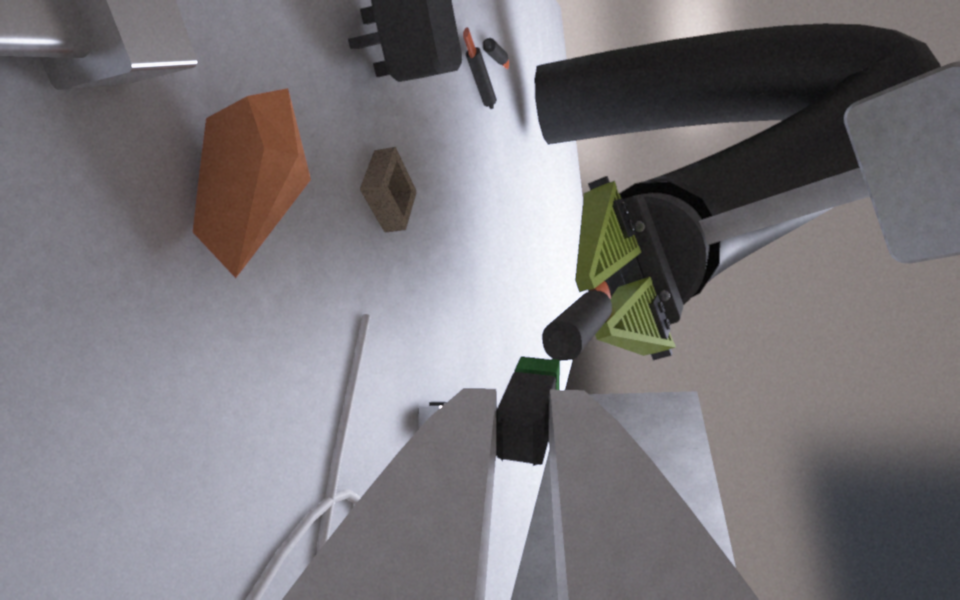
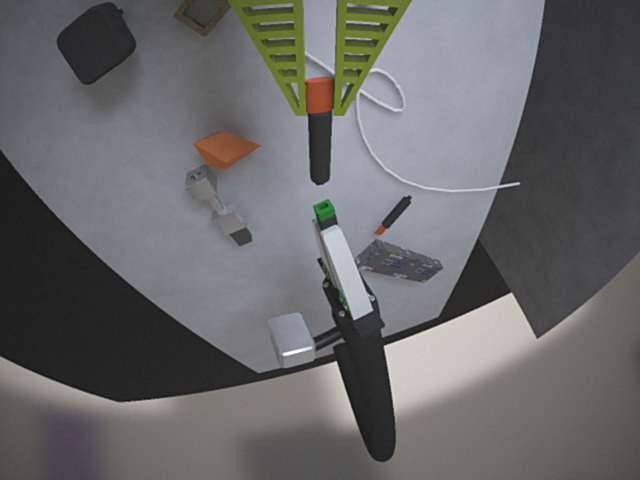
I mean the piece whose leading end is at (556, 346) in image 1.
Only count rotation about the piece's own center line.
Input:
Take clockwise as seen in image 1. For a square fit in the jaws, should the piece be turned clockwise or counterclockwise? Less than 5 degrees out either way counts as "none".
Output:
counterclockwise
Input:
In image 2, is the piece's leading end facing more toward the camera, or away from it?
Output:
away
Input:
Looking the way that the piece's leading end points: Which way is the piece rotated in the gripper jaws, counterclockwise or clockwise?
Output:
counterclockwise
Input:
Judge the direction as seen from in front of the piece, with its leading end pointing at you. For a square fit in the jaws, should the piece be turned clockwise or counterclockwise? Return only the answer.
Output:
counterclockwise
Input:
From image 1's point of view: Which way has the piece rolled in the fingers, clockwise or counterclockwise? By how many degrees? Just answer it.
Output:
clockwise, 13.6 degrees
